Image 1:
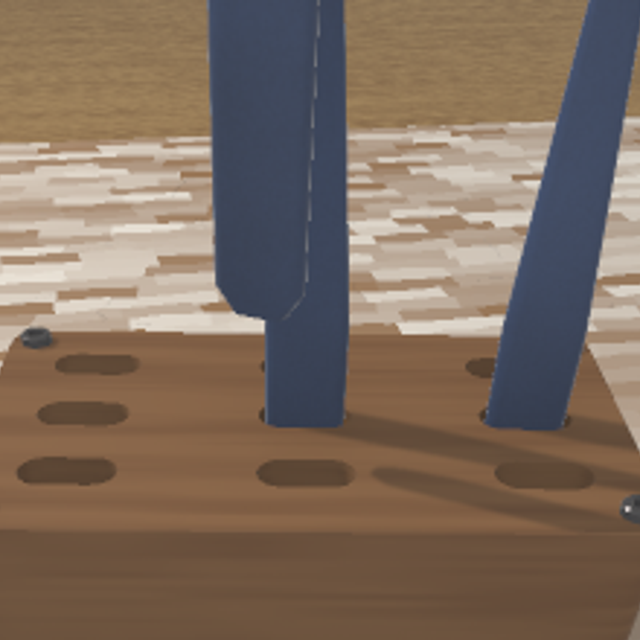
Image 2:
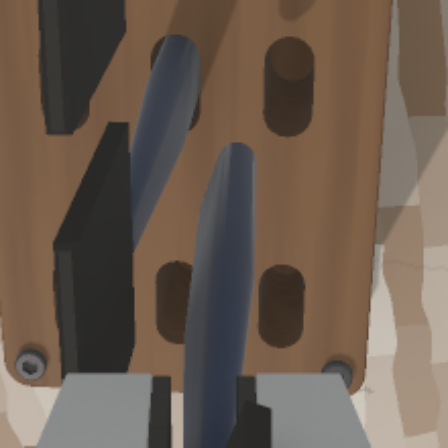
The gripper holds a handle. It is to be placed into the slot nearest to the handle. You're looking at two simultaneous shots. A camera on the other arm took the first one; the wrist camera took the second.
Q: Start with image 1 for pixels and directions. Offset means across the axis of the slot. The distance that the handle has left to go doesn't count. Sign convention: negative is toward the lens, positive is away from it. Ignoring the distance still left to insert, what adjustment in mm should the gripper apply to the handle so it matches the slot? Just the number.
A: -9
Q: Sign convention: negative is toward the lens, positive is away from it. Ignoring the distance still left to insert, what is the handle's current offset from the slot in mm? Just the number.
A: 9
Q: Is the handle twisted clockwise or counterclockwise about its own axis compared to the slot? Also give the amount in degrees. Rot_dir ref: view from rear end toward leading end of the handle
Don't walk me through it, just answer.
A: clockwise, 19°
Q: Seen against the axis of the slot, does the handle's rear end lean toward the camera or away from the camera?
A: toward
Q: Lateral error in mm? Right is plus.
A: -8 mm
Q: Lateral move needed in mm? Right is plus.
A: 8 mm
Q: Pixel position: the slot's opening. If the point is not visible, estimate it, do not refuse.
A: (306, 473)
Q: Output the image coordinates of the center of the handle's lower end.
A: (259, 313)
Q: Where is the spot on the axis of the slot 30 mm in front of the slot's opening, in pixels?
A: (312, 292)
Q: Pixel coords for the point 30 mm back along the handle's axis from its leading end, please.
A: (261, 90)
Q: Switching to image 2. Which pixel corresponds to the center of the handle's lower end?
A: (228, 178)
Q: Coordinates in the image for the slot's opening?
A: (288, 87)
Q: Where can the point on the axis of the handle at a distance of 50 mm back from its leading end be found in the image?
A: (219, 305)
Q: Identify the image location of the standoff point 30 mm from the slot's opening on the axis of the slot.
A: (282, 144)
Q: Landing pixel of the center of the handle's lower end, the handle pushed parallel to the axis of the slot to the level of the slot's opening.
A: (237, 132)
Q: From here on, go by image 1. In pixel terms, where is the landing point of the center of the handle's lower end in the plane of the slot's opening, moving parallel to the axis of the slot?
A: (260, 445)
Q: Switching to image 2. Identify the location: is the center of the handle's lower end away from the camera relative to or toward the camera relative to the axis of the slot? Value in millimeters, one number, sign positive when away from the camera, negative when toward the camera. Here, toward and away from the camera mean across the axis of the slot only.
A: 9
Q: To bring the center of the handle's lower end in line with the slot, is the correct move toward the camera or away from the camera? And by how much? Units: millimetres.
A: toward, 9 mm
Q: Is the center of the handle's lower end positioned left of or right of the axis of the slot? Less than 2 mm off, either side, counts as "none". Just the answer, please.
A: left
